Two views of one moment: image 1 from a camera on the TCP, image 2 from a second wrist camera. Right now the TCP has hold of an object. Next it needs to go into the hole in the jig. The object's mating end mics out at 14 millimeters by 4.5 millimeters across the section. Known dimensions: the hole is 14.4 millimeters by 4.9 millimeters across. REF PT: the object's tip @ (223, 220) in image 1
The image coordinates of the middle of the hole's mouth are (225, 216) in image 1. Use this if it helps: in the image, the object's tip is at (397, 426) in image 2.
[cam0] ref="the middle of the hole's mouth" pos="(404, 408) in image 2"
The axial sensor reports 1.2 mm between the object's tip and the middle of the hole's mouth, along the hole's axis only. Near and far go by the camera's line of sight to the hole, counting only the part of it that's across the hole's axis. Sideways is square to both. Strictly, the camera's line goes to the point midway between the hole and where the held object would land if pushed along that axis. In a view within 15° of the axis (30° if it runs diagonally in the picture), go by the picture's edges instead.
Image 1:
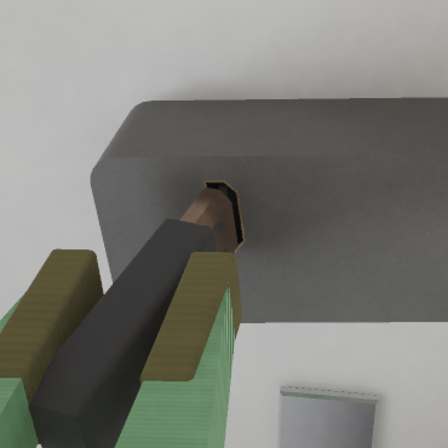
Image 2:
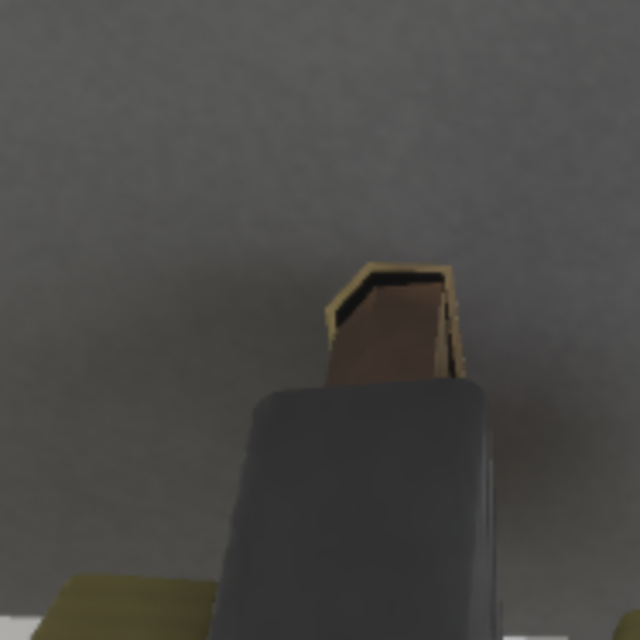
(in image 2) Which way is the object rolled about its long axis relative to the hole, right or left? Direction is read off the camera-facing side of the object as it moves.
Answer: Right
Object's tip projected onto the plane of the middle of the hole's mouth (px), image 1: (225, 216)
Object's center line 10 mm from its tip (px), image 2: (380, 561)
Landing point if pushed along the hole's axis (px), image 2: (406, 409)
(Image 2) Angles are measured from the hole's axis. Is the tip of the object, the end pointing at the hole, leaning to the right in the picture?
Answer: No
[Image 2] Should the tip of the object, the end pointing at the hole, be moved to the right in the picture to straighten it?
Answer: Yes
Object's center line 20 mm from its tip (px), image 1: (160, 308)
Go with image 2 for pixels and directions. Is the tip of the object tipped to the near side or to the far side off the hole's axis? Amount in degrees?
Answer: Far side, 11°
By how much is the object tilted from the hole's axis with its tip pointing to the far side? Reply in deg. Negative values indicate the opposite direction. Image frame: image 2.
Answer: +11
